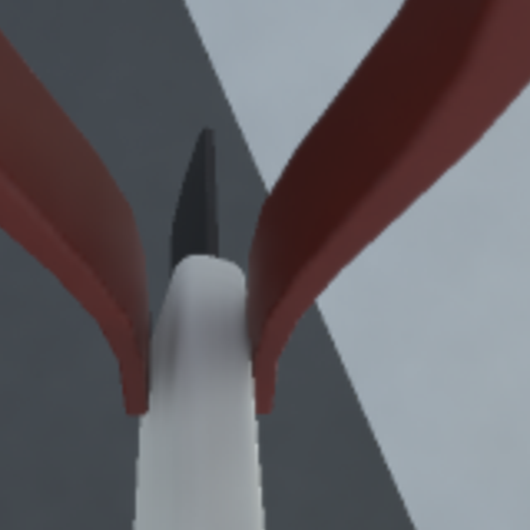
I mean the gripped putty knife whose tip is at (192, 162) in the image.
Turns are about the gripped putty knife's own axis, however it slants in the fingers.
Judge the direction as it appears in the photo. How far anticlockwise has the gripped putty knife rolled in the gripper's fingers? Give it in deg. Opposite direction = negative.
-18
